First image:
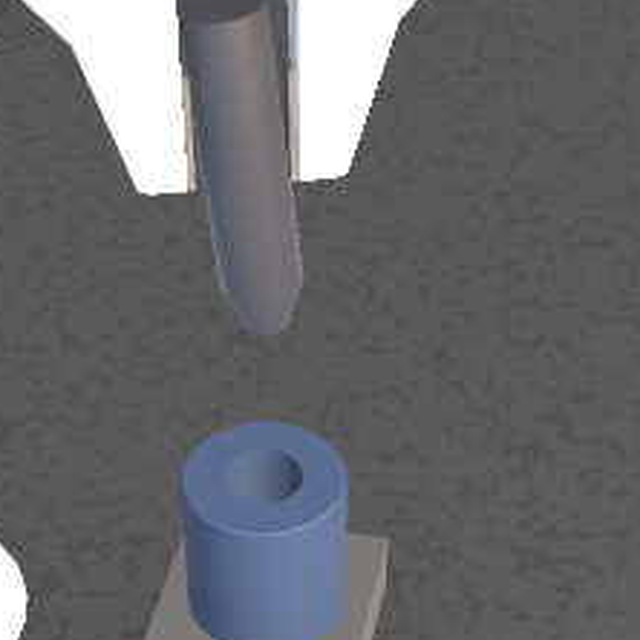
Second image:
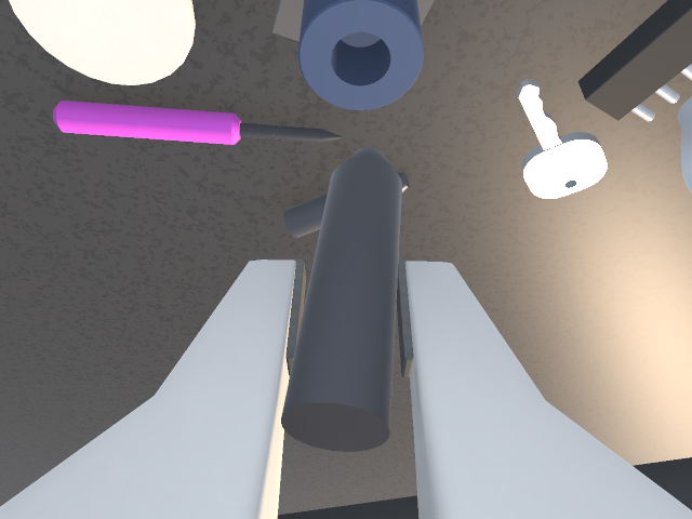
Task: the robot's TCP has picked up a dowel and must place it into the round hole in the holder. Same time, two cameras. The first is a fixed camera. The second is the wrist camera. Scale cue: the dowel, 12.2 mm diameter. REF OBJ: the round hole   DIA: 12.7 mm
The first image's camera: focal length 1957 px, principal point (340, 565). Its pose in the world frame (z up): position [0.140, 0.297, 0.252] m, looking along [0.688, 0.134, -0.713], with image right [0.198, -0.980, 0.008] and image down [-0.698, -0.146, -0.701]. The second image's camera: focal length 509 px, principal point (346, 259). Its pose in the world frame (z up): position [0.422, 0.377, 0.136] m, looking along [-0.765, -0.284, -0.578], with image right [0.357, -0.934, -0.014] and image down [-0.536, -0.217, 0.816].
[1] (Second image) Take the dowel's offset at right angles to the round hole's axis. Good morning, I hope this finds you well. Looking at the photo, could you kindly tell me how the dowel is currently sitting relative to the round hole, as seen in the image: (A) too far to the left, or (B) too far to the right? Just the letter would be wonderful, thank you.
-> B

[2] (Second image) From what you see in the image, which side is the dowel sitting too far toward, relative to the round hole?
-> The right

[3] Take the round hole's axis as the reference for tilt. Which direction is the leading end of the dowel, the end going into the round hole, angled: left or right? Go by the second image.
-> right

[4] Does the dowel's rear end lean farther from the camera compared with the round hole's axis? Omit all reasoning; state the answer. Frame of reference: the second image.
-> No

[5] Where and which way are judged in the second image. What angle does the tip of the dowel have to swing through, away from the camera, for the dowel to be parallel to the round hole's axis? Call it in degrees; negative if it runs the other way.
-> -8
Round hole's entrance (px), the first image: (263, 476)
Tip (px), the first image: (268, 324)
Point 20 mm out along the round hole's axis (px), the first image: (261, 379)
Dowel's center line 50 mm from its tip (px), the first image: (220, 4)
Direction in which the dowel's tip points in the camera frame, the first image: [0.11, 0.77, 0.63]
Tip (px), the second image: (369, 160)
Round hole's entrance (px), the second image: (360, 60)
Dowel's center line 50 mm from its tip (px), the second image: (335, 428)
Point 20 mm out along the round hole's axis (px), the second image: (361, 122)
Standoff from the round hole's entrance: 30.5 mm
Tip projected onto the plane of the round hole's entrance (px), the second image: (367, 59)
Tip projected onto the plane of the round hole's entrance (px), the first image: (272, 474)

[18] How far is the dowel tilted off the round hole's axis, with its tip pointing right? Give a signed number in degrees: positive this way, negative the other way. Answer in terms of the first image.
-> 6
